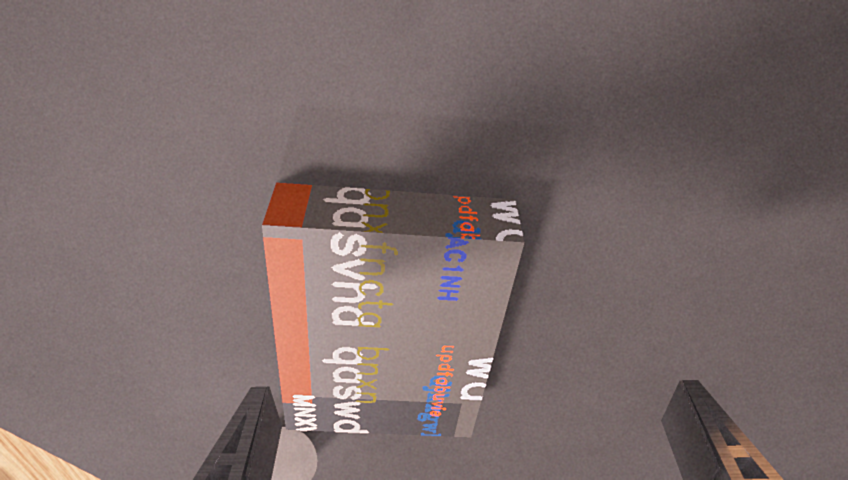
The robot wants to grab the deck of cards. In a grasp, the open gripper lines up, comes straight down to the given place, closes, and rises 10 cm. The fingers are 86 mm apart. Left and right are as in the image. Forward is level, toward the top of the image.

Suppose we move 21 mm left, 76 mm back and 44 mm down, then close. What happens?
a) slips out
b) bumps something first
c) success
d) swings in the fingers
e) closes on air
c
